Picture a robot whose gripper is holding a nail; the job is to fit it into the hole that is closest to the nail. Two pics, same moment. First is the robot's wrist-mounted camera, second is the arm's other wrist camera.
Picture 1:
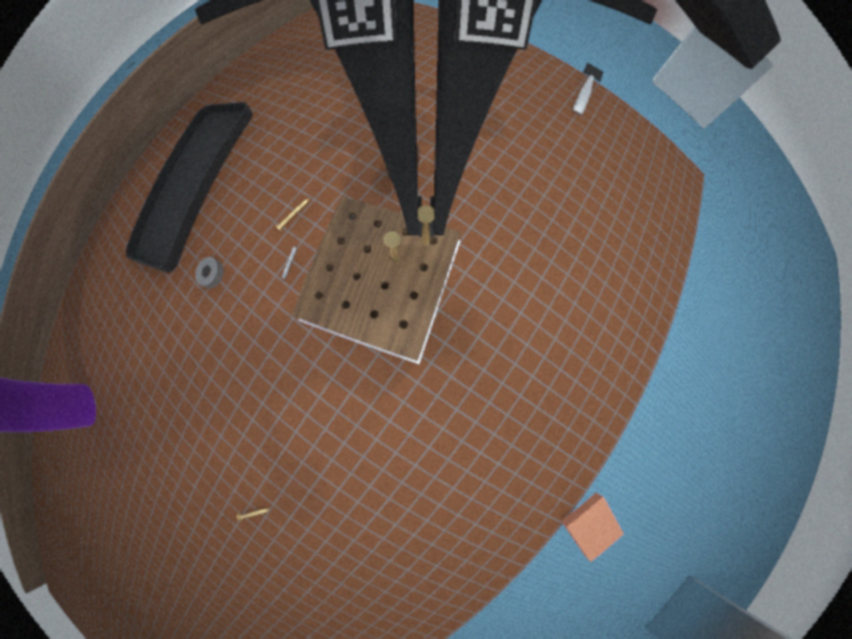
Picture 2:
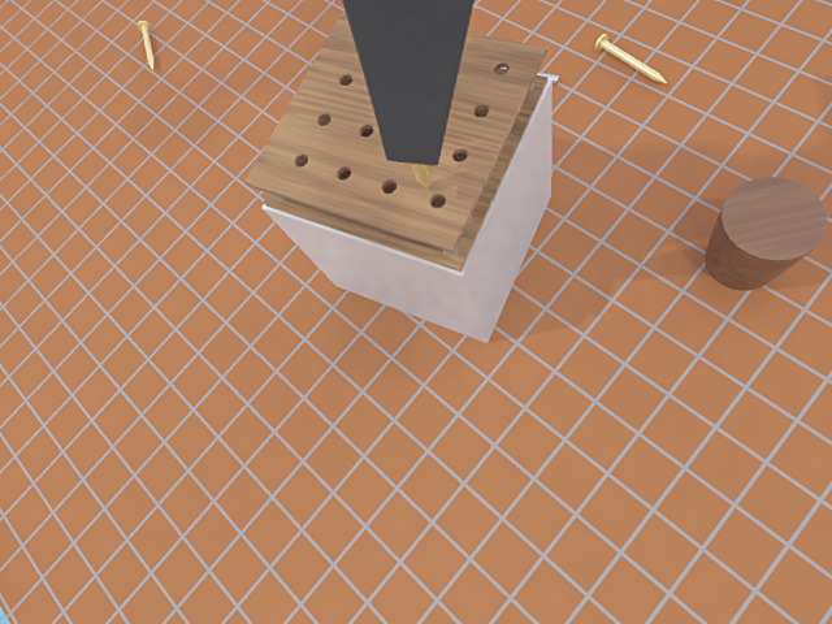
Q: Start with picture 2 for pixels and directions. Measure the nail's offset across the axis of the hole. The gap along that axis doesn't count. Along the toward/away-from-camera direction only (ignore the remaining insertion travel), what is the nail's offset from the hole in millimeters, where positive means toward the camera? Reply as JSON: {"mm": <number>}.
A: {"mm": -5.2}

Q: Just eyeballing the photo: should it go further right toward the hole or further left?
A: It should go further right.

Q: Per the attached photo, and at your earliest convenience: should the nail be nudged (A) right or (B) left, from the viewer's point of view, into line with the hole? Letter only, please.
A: A

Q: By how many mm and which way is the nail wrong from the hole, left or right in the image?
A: 1.6 mm left
